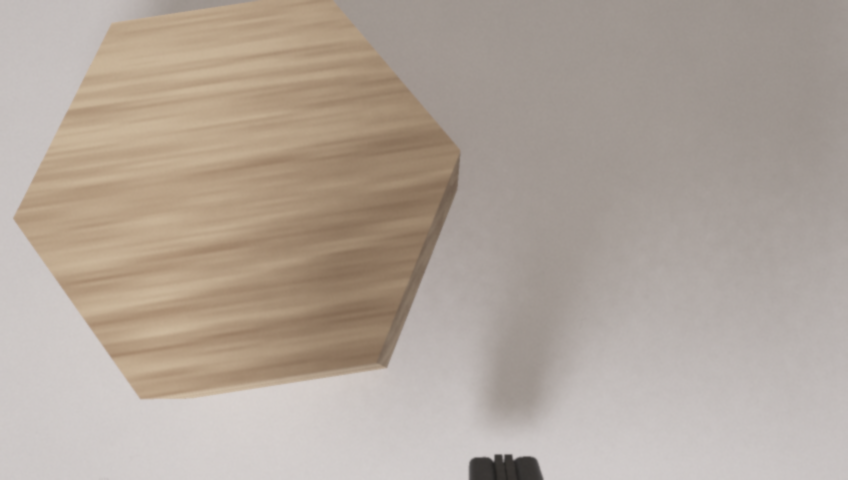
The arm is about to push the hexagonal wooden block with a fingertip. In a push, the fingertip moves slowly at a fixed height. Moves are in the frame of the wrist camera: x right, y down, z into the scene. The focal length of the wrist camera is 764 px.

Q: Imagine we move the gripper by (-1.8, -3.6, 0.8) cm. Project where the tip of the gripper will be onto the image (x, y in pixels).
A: (392, 256)

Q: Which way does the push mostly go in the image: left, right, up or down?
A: up

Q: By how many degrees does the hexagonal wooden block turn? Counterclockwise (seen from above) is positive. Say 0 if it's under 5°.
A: 8

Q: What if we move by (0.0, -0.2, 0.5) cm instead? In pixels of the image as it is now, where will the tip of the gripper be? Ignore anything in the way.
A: (499, 454)
